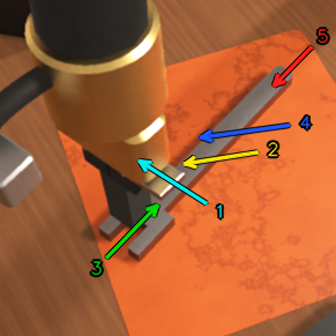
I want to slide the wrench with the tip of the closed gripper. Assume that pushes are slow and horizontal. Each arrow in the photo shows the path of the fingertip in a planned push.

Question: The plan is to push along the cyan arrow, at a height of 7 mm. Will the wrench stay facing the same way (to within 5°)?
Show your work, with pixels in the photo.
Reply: The push goes from (205, 203) to (140, 161).
In the photo, it goes mostly left.
The center of mass is at (200, 160).
The push's line passes below the center of mass.
Pushing left, below the center of mass, turns it clockwise.
Answer: No
